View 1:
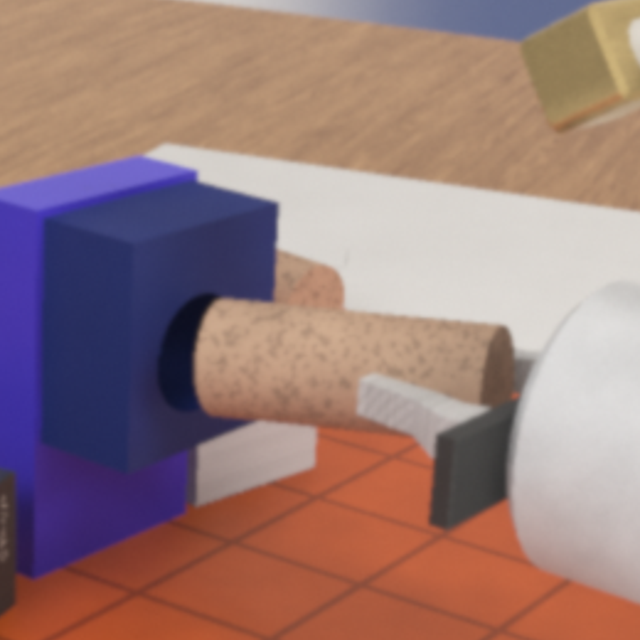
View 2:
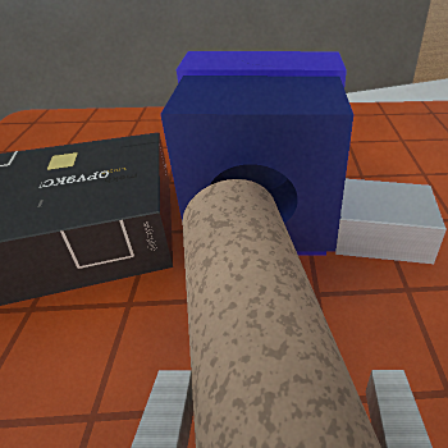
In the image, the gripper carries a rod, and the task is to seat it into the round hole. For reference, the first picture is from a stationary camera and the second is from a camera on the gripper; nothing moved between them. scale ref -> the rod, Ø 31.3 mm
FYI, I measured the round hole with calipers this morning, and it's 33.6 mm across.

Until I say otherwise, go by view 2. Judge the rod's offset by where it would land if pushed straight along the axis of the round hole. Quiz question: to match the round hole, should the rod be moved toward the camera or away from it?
Away from it
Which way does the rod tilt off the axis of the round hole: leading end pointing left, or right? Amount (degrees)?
left, 14.8°
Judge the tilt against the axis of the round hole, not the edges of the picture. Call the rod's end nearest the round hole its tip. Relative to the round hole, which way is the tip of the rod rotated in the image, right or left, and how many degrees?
Left, 14.8 degrees
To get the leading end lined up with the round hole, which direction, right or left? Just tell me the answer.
right
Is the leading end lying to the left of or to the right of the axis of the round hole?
left
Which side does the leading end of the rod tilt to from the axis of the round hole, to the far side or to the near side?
far side
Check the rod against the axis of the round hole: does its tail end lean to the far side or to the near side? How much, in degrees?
near side, 7.1°
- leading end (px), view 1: (219, 357)
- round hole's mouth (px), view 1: (197, 353)
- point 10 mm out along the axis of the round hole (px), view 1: (226, 361)
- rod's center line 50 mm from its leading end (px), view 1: (396, 375)
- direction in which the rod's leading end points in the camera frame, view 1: [-0.95, -0.11, 0.31]
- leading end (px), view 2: (230, 218)
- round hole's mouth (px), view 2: (252, 200)
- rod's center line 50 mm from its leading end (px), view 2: (266, 366)
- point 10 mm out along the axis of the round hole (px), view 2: (250, 220)
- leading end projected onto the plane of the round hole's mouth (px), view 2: (234, 193)
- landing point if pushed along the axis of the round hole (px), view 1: (183, 345)
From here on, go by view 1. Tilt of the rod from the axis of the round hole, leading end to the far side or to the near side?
near side
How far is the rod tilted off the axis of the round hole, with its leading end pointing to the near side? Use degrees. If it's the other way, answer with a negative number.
12.5
